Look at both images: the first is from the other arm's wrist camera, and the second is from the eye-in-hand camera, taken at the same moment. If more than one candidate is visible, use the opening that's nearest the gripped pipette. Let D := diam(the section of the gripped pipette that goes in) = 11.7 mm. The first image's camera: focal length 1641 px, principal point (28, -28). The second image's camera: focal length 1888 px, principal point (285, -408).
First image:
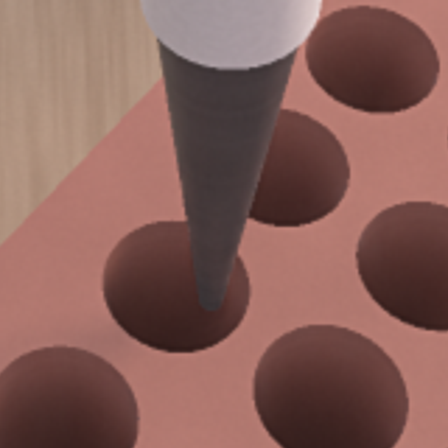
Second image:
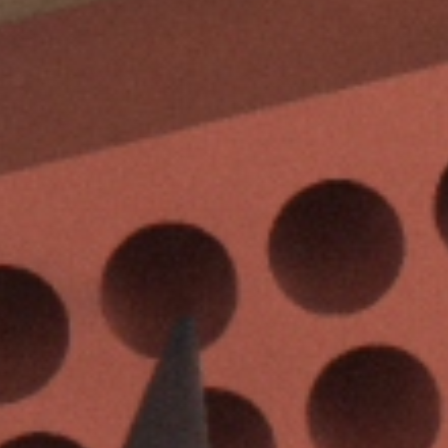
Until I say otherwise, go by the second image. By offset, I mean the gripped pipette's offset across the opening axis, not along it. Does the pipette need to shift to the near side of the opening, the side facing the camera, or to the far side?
near
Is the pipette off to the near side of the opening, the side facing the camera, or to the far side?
far
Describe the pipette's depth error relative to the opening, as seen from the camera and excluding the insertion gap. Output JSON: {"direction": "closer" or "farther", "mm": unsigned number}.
{"direction": "farther", "mm": 3.6}
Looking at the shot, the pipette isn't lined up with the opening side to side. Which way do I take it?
Left
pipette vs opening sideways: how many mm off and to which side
1.4 mm, right
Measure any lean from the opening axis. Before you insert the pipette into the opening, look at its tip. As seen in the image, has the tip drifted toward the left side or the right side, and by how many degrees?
The right side, 5 degrees
